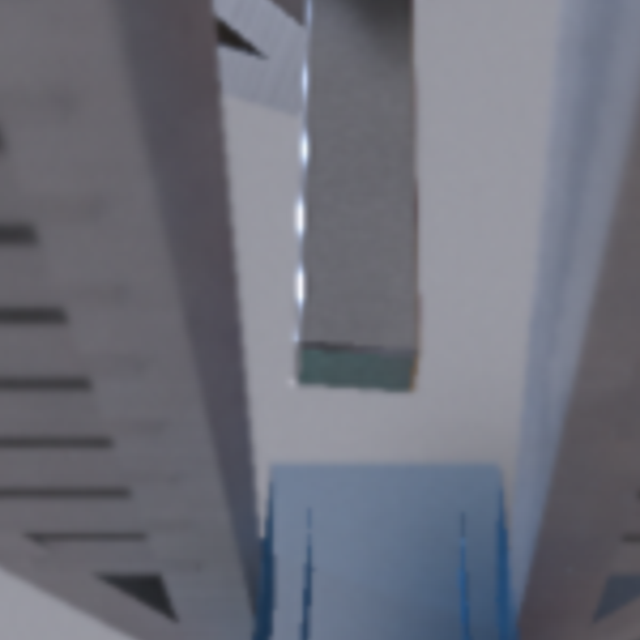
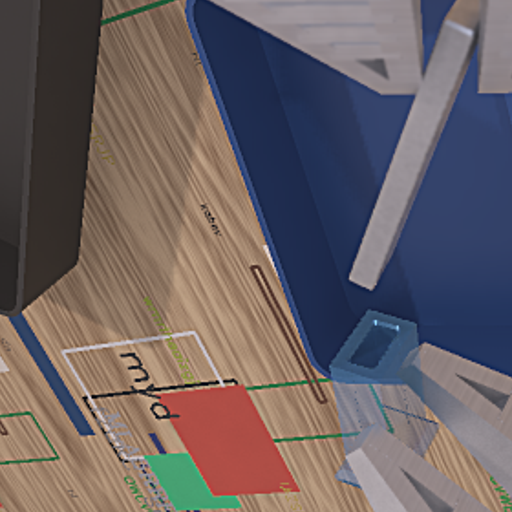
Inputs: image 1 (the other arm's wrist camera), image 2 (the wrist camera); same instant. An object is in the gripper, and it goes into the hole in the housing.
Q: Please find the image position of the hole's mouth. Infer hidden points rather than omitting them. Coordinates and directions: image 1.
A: (385, 533)
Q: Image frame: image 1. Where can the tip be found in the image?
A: (356, 371)
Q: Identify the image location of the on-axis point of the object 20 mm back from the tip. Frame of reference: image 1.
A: (357, 156)
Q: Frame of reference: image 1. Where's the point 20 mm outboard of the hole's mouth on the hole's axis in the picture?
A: (386, 390)
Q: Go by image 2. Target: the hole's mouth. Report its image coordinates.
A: (373, 344)
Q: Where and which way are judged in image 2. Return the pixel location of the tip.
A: (370, 267)
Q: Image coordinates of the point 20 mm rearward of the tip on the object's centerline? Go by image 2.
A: (409, 165)
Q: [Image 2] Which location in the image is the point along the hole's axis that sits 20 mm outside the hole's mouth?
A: (359, 237)
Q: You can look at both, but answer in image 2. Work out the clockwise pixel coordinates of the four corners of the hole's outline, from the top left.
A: (373, 321), (398, 328), (373, 367), (347, 359)
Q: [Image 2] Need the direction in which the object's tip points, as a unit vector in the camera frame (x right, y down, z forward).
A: [-0.30, 0.70, 0.65]
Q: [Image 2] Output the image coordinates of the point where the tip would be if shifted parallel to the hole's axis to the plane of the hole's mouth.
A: (382, 357)
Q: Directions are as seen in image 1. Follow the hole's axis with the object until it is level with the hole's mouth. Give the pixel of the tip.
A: (352, 492)
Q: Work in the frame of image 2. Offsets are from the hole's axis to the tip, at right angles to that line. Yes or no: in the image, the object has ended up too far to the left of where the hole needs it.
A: No
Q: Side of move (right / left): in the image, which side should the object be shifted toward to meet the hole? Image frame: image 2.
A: Left
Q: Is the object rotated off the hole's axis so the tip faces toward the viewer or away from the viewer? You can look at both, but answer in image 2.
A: away
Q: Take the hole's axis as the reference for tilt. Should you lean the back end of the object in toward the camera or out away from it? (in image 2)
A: away
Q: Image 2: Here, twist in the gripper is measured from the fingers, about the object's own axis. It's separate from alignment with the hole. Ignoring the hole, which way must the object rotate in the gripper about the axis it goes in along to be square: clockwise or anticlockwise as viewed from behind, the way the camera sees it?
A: anticlockwise
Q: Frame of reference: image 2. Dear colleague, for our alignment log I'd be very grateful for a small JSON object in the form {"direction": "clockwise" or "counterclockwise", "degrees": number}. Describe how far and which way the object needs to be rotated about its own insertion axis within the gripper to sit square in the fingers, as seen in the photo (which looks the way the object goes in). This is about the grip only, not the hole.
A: {"direction": "counterclockwise", "degrees": 20}
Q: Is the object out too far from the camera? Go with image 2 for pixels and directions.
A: No
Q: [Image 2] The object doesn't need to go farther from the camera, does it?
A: Yes, it does.
